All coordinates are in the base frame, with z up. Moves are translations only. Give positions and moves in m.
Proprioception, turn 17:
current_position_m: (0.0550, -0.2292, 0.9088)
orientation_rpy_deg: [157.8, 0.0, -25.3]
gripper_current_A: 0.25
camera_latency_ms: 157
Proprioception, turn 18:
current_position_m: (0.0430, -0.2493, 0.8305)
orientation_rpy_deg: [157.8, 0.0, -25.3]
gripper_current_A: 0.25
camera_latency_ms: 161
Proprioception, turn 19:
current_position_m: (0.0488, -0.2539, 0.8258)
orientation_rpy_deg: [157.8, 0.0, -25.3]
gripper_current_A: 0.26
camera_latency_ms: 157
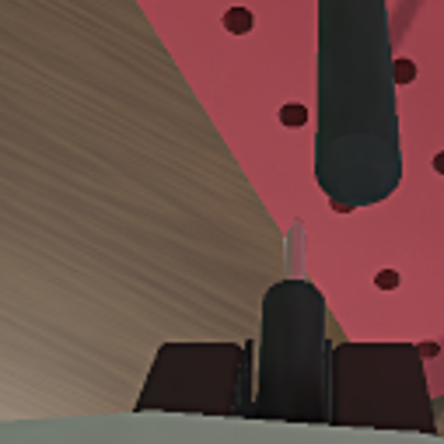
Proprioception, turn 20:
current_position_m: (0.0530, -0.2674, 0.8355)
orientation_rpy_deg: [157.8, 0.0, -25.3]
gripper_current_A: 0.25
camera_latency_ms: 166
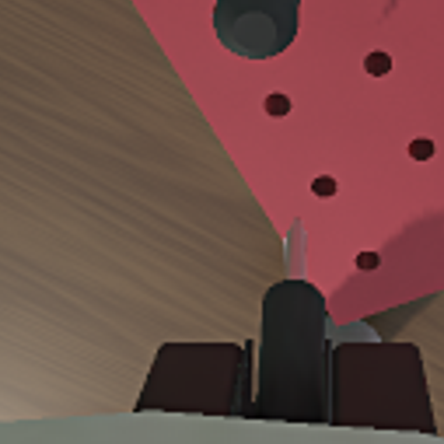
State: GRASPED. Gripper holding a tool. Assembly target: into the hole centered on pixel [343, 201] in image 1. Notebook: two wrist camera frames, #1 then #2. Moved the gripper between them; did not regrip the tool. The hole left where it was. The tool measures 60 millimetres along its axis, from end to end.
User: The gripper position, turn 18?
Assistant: (0.0430, -0.2493, 0.8305)

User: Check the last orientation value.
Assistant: [157.8, 0.0, -25.3]
